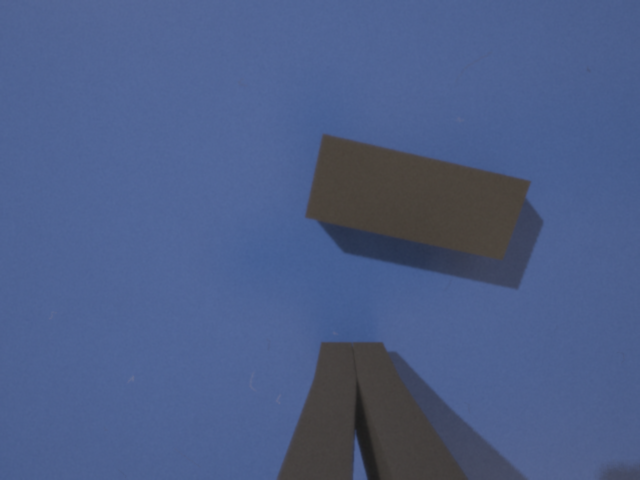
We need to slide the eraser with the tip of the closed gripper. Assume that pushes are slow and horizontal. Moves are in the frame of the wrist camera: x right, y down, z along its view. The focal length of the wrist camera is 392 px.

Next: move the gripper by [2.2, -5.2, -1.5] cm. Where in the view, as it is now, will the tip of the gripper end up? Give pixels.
[430, 202]

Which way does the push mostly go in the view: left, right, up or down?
up

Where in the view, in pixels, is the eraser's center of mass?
[411, 195]

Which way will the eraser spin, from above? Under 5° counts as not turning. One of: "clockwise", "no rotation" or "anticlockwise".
anticlockwise
